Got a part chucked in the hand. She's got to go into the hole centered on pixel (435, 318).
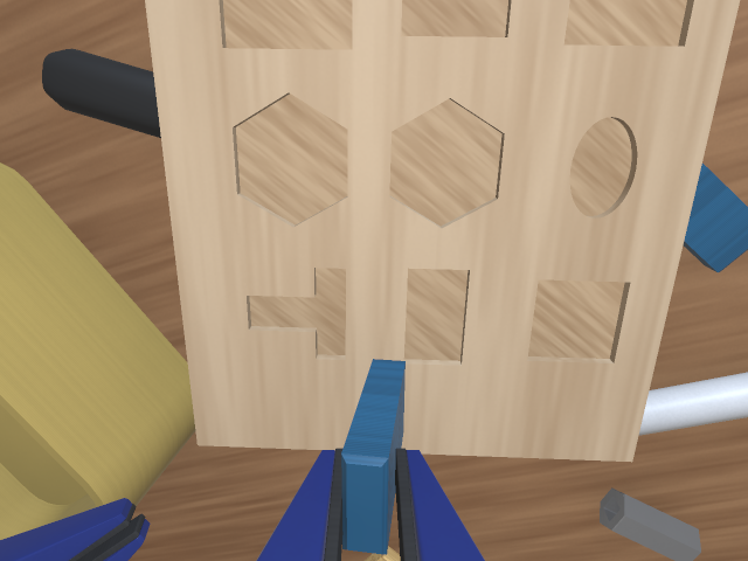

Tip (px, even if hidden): (388, 394)
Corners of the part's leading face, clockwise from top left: (377, 361), (401, 362), (399, 426), (376, 424)
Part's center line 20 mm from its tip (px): (377, 447)
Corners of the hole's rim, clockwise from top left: (408, 268), (469, 270), (461, 365), (403, 363)
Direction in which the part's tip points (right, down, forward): [0.14, -0.25, 0.96]
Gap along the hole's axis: 12.1 mm
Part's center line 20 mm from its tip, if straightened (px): (389, 453)
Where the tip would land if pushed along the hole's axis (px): (388, 367)
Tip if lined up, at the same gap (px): (441, 340)

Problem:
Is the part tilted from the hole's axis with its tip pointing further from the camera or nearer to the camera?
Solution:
Further

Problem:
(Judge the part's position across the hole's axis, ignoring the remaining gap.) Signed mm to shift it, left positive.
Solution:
-12.8 mm

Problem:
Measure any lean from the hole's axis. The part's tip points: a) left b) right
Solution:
b

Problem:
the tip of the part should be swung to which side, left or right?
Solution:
left

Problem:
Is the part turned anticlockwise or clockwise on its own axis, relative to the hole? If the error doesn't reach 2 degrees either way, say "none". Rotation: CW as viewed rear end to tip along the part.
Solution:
none

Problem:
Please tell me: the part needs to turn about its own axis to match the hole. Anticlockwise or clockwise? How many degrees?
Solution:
1 degree clockwise

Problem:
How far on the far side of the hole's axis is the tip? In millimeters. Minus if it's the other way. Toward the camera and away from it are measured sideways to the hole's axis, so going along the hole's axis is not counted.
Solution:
12.2

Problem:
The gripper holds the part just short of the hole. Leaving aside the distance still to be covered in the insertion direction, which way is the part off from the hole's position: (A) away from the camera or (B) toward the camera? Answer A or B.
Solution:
A

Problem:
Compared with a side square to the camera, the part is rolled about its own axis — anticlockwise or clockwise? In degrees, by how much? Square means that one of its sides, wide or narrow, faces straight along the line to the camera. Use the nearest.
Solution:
10 degrees anticlockwise
